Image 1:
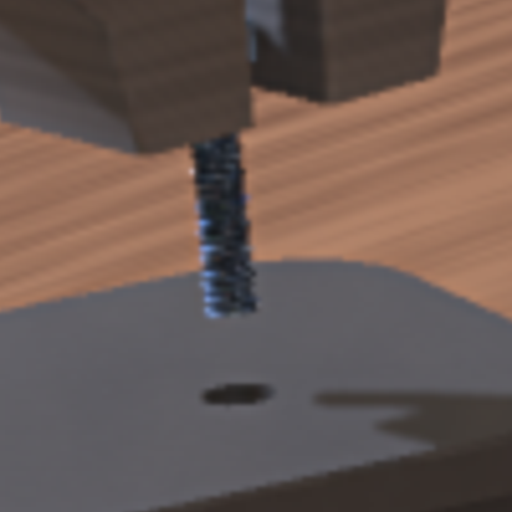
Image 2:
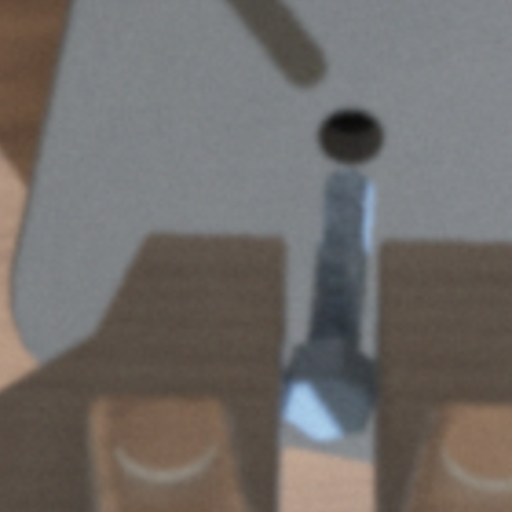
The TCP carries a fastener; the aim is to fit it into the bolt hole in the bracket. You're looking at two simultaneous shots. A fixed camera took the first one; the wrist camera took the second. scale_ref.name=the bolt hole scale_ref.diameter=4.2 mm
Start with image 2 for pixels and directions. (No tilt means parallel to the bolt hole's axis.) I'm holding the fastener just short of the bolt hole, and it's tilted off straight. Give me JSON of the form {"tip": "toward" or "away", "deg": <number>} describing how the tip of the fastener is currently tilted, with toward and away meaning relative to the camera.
{"tip": "toward", "deg": 7}

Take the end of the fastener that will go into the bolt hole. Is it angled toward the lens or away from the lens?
Toward the lens

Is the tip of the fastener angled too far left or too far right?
Too far right

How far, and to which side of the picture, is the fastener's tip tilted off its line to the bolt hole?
4° to the right
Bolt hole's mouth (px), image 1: (239, 394)
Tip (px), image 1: (232, 312)
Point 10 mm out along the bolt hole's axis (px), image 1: (226, 221)
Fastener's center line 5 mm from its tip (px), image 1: (223, 223)
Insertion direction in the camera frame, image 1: [0.12, 0.95, 0.30]
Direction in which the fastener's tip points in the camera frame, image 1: [0.13, 0.98, 0.16]
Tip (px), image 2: (348, 186)
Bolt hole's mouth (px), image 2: (350, 137)
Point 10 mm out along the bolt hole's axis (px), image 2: (350, 241)
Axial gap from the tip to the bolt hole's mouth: 5 mm
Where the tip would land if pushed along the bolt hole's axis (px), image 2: (349, 139)
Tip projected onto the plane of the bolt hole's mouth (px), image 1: (238, 393)
